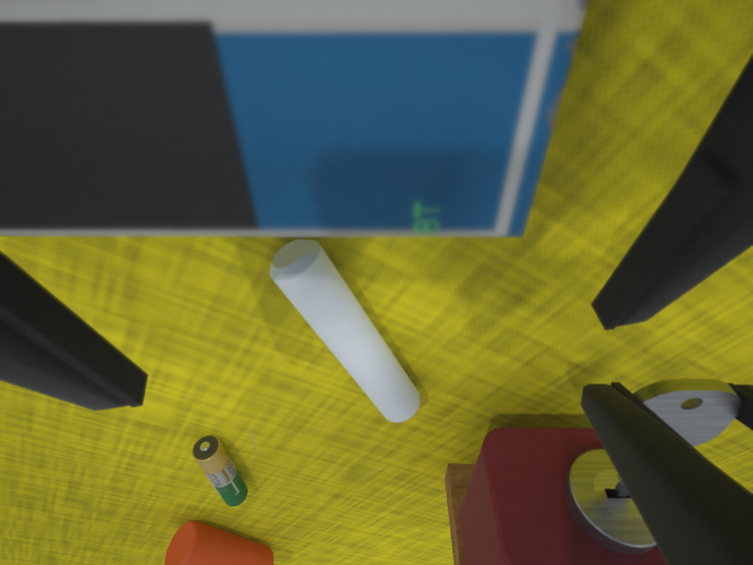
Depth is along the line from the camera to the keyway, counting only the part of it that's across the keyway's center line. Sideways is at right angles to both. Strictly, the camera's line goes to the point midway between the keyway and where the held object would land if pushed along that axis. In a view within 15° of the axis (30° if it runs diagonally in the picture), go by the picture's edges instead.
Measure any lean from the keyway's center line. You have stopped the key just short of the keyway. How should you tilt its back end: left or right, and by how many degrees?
Right, 3°
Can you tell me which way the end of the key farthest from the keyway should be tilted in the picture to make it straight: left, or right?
Right
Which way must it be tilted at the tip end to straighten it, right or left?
left
